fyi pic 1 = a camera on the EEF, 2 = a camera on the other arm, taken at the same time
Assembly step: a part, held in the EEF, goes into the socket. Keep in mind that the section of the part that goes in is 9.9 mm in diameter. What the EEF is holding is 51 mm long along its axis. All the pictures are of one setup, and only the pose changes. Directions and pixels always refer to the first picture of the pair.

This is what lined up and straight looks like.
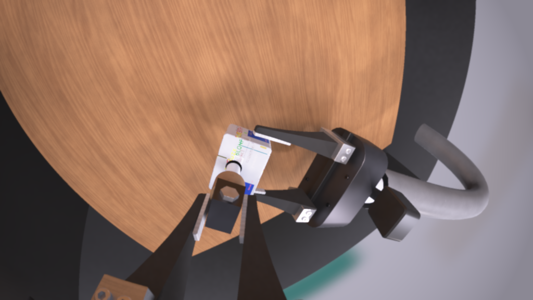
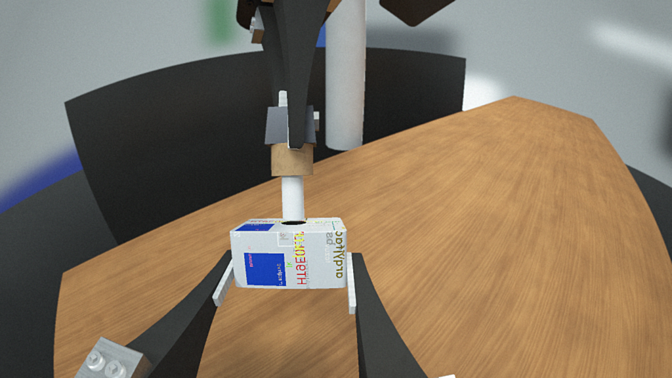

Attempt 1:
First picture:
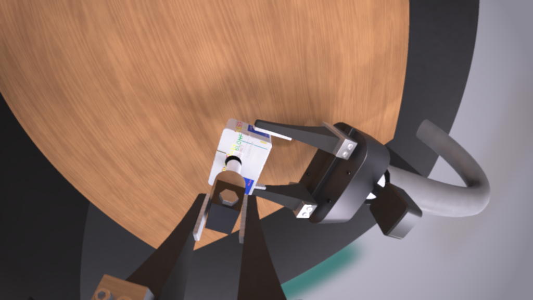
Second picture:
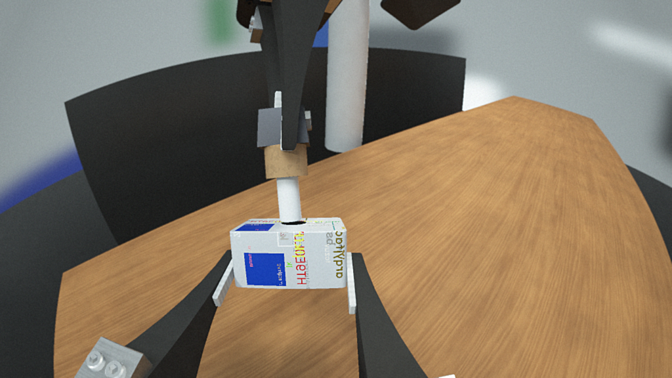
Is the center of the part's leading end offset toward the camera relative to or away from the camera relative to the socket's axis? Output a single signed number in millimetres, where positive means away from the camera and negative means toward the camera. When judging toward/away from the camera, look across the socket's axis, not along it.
1
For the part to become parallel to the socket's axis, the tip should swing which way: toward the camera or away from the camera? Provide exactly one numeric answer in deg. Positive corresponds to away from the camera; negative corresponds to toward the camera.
3
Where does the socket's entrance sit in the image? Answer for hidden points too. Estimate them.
(233, 162)

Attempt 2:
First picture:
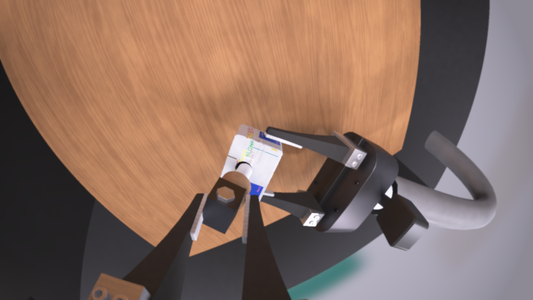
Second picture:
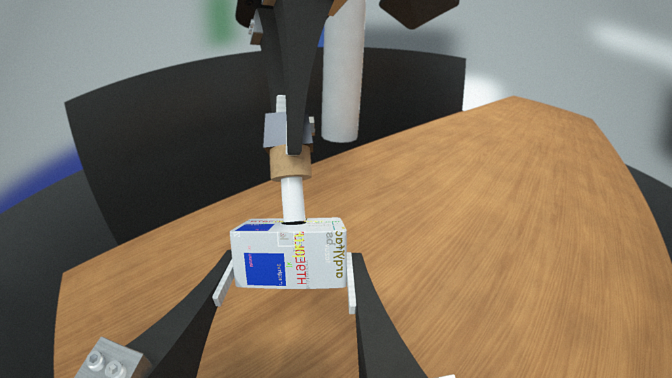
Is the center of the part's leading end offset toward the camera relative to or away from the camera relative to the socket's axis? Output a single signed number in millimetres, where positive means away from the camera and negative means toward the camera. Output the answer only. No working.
0
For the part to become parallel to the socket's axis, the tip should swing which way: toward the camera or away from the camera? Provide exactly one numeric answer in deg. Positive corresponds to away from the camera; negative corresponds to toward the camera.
3
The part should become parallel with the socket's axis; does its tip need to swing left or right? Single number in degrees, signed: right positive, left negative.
-10
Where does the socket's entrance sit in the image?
(243, 168)

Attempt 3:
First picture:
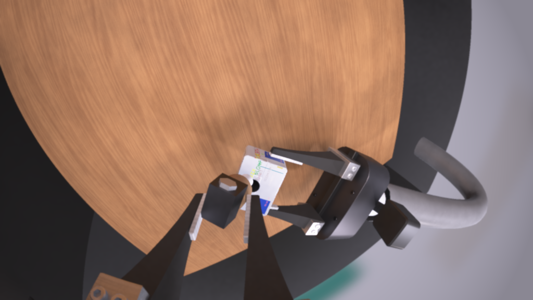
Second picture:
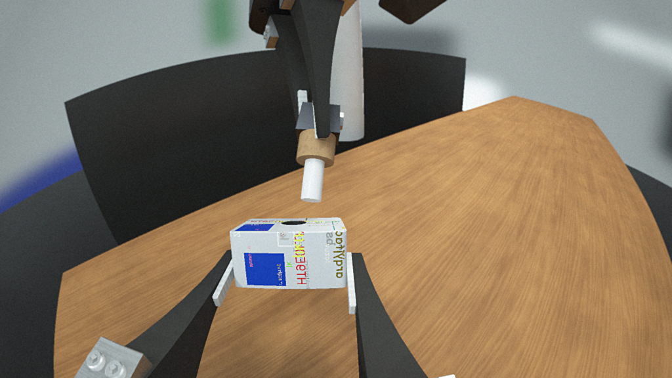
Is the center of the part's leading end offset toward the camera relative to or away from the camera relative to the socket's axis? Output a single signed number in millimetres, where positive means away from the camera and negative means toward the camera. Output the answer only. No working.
-9
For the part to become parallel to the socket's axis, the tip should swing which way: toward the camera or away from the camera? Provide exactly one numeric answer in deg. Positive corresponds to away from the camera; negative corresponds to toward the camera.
-10
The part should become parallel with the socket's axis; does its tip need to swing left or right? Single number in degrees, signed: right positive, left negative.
-14
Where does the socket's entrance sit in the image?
(252, 185)

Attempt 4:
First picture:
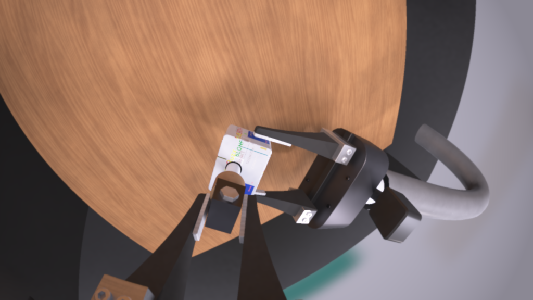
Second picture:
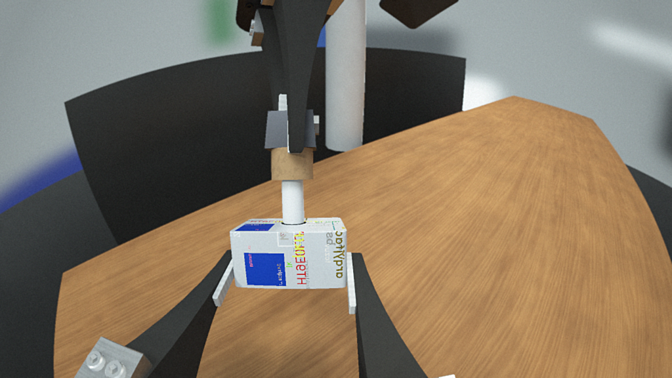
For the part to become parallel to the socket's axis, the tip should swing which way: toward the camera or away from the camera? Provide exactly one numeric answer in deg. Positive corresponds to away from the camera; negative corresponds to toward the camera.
0
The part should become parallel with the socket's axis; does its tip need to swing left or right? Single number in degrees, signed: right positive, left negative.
0
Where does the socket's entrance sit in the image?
(233, 168)
